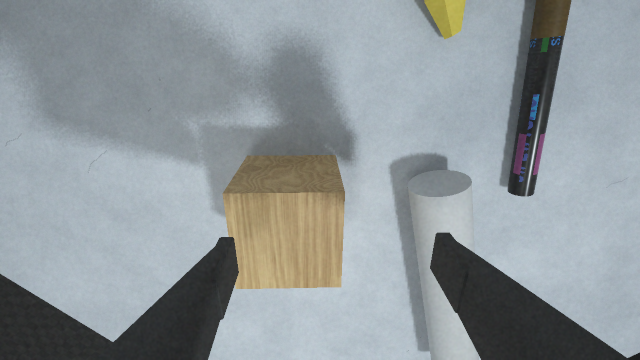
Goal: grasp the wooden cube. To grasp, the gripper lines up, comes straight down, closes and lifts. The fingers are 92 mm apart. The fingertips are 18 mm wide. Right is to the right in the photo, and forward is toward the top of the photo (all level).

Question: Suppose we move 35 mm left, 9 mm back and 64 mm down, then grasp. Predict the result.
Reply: It's held firmly, and lifts cleanly.

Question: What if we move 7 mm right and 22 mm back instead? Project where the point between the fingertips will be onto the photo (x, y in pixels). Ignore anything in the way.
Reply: (348, 289)

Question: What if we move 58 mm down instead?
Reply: (328, 198)

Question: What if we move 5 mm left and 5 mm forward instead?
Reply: (325, 243)

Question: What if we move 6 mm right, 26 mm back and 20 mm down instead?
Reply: (342, 269)

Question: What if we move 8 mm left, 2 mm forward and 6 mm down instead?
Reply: (318, 243)
